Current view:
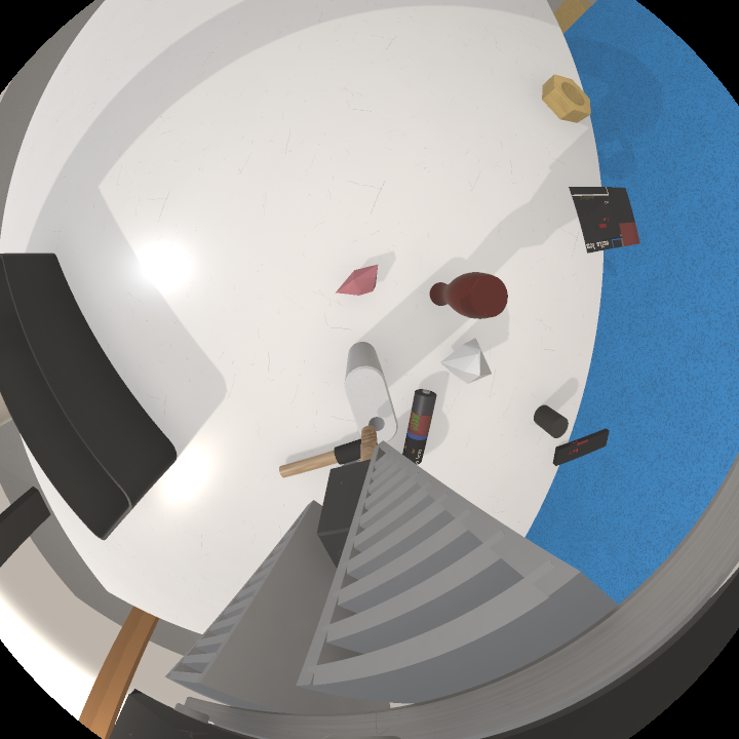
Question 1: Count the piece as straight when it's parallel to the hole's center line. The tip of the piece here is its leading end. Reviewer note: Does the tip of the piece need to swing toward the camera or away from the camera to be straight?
The tip needs to swing 5° toward the camera.
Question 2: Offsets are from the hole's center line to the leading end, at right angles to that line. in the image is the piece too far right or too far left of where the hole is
too far left
